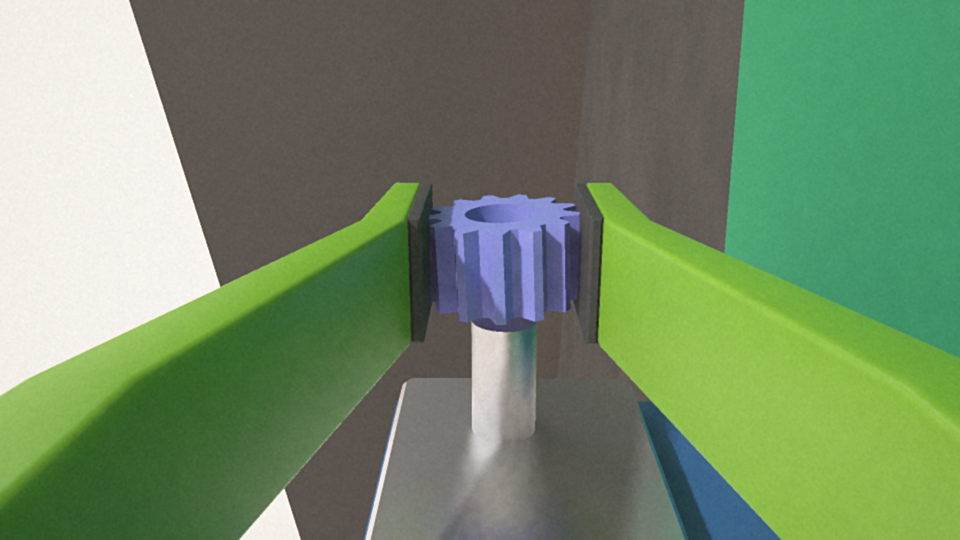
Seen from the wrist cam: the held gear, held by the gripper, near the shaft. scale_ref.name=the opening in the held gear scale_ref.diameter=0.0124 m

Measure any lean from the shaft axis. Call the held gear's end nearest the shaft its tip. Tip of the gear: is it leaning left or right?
Right.

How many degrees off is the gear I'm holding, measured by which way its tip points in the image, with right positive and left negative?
2°

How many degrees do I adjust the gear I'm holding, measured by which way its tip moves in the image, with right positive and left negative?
-2°
